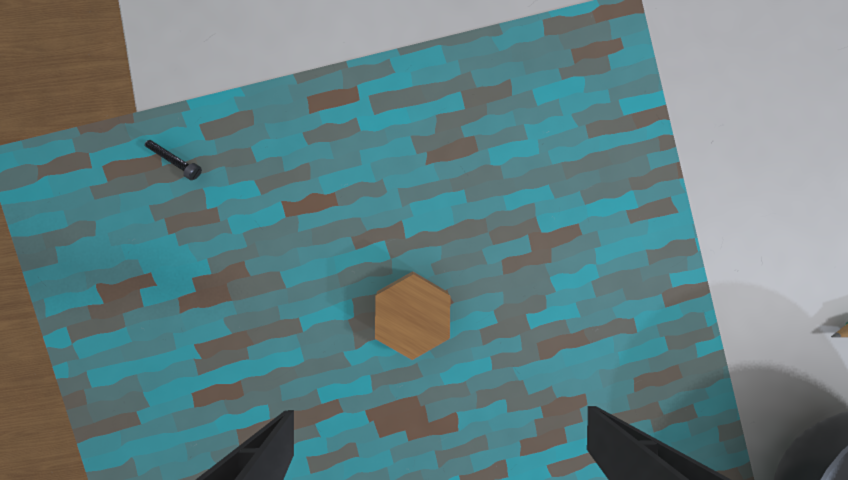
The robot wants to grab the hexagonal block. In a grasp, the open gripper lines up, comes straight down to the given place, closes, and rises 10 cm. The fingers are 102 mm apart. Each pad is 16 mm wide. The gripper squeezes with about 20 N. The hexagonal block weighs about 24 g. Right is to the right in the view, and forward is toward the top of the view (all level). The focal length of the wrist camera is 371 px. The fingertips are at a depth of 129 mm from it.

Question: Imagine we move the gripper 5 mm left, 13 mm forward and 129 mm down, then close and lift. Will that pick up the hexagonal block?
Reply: Yes
